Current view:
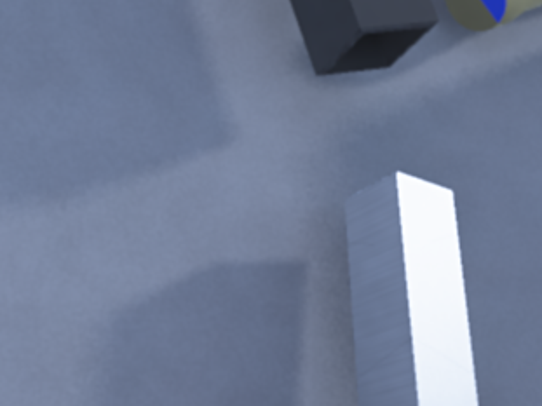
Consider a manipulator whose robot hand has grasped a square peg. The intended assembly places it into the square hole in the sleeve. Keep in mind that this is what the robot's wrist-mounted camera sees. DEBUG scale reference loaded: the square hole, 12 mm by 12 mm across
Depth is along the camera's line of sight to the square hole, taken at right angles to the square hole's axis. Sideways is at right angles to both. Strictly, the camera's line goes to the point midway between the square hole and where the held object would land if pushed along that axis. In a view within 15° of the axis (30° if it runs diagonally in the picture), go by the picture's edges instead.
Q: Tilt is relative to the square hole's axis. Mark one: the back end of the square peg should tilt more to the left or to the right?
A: right
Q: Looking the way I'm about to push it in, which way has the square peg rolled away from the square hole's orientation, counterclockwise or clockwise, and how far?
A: Clockwise, 14°.
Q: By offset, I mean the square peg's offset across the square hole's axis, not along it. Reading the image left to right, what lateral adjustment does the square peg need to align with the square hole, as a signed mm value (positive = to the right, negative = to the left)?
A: +4 mm
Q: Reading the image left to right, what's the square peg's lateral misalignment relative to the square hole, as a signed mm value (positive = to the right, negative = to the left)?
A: -4 mm
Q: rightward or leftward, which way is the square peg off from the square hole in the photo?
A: leftward
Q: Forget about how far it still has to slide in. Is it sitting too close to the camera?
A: No
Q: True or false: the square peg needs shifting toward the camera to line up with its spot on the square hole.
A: True
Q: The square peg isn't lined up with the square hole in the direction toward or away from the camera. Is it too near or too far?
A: Too far
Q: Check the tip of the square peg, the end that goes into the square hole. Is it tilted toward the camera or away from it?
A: Away from it
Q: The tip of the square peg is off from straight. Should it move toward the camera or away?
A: toward
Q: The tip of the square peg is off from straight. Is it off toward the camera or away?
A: away
